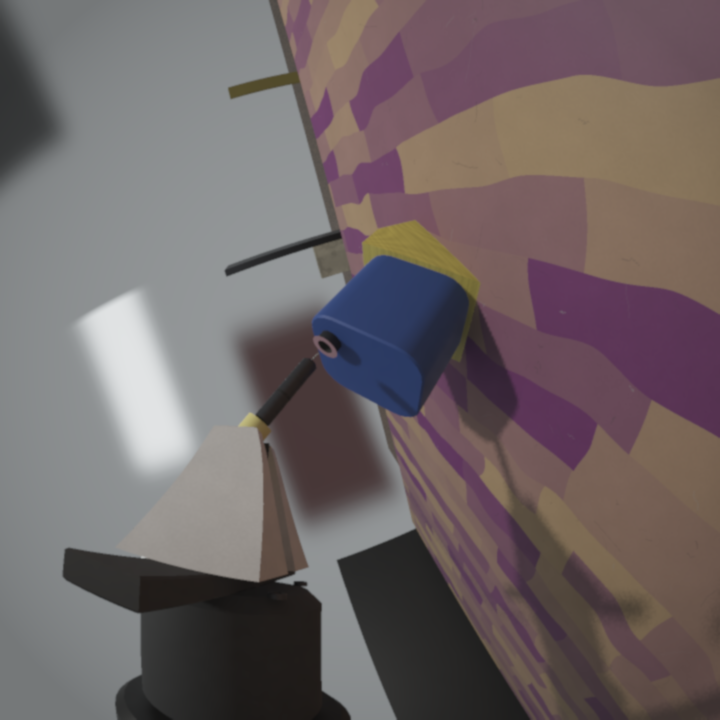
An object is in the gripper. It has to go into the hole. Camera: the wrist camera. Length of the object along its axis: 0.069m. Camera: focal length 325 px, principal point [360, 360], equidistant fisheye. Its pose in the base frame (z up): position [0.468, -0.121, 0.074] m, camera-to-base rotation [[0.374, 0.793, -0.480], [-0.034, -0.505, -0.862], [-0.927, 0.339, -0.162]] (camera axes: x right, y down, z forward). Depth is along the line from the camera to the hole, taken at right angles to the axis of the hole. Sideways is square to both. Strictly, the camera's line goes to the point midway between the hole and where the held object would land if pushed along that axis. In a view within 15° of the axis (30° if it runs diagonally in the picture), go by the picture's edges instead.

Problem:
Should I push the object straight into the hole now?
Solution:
Yes. It's lined up and straight, so guide it straight in.
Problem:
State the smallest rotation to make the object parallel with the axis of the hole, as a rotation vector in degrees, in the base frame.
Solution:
[0, 0, 0]
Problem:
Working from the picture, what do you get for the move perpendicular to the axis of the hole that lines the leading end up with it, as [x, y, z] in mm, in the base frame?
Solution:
[0.1, 0.0, -0.1]
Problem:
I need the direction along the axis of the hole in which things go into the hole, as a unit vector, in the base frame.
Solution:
[-0.57, -0.06, -0.82]
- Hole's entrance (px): [325, 346]
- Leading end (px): [311, 362]
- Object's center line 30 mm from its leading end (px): [260, 422]
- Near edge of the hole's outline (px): [327, 344]
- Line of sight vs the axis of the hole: 65°
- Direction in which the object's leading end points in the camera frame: [0.55, -0.70, 0.46]
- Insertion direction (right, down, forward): [0.55, -0.70, 0.46]
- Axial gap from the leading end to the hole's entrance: 8.6 mm
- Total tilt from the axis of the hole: 0°
